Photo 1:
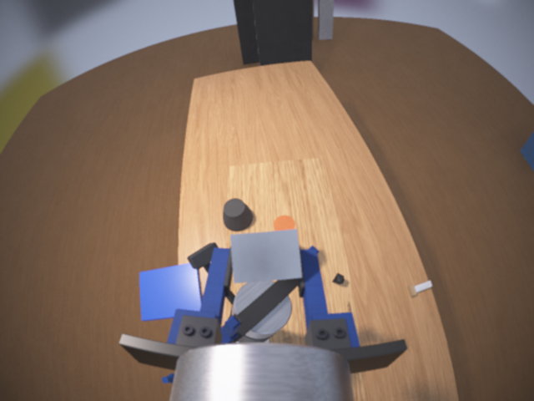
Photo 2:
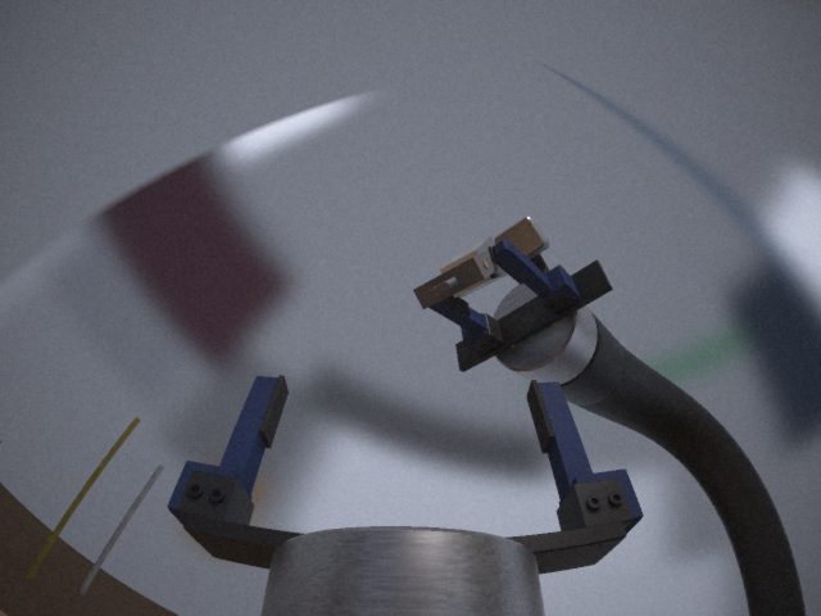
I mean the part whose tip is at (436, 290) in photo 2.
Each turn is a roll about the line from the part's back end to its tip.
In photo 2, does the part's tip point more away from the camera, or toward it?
Toward
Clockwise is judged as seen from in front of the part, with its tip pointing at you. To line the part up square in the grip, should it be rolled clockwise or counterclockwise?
Counterclockwise
